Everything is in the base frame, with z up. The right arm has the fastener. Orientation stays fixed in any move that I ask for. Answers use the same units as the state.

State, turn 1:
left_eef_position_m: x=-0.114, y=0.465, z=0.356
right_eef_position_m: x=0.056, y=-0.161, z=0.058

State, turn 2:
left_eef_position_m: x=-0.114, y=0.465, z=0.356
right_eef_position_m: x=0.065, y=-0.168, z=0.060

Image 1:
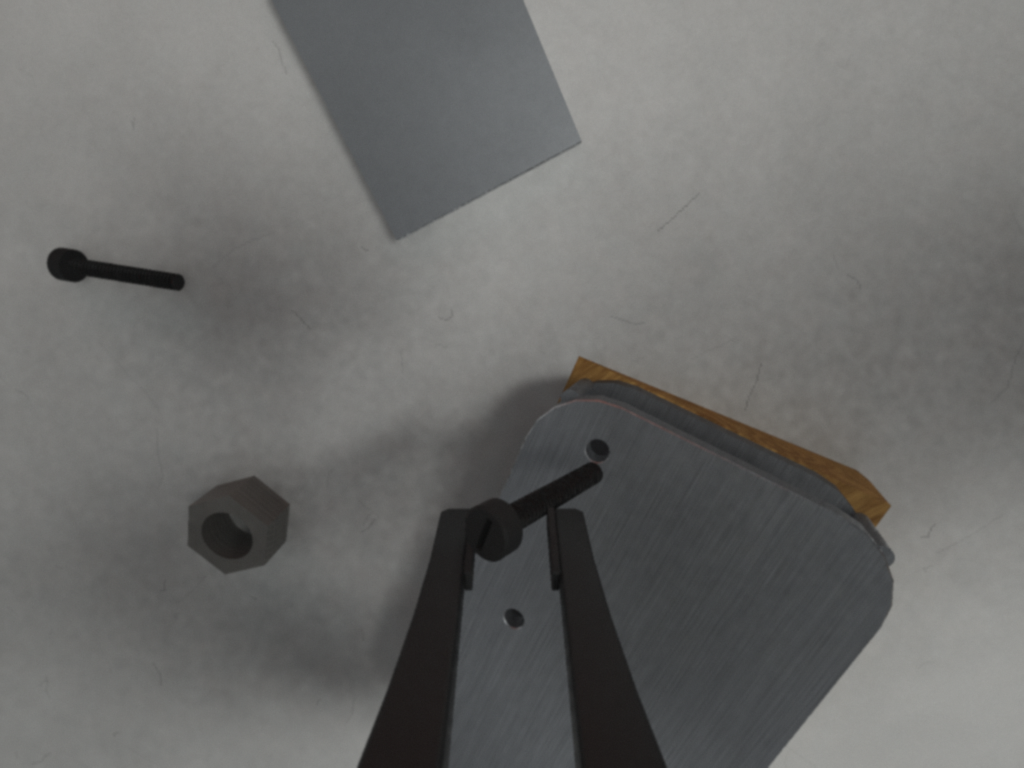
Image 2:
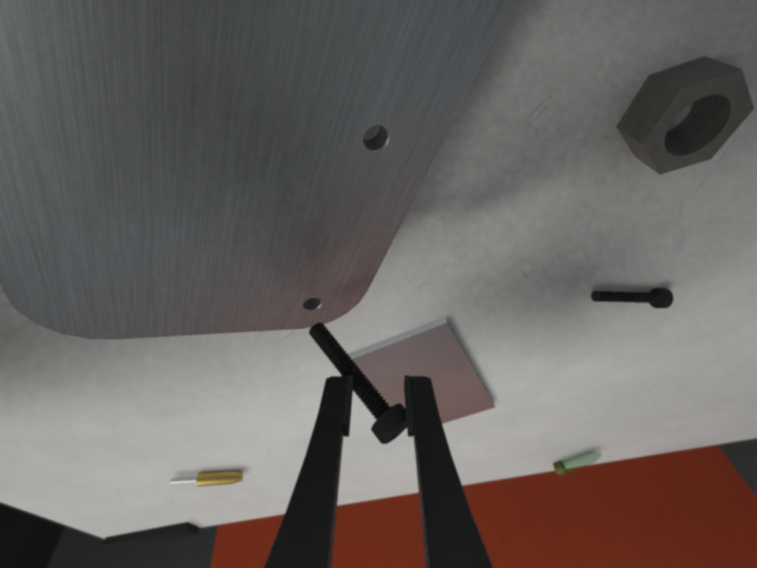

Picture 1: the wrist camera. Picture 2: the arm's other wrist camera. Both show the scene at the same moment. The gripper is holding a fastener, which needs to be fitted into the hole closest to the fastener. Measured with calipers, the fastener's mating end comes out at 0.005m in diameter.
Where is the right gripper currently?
x=0.065, y=-0.168, z=0.060
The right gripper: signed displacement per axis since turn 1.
x=0.009, y=-0.007, z=0.002
